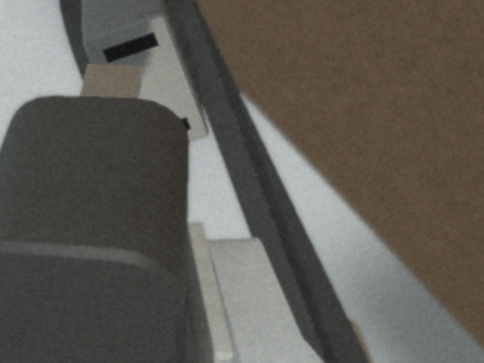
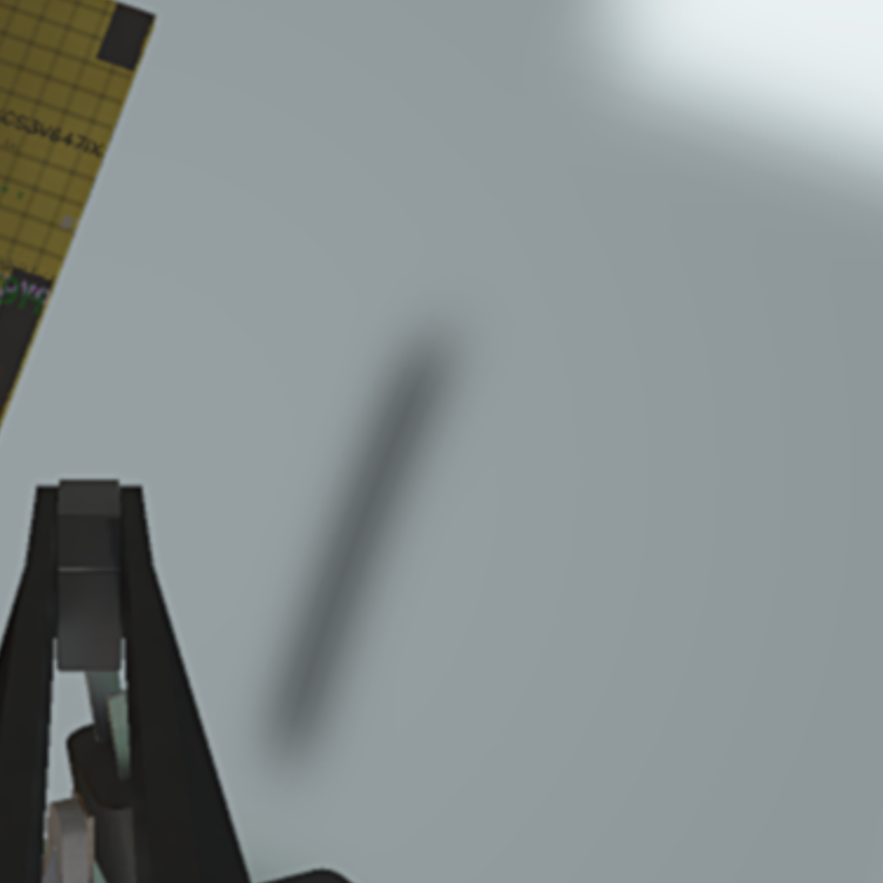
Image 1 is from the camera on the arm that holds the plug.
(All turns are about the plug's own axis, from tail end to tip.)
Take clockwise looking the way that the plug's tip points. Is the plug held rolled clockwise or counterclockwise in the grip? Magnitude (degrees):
0°
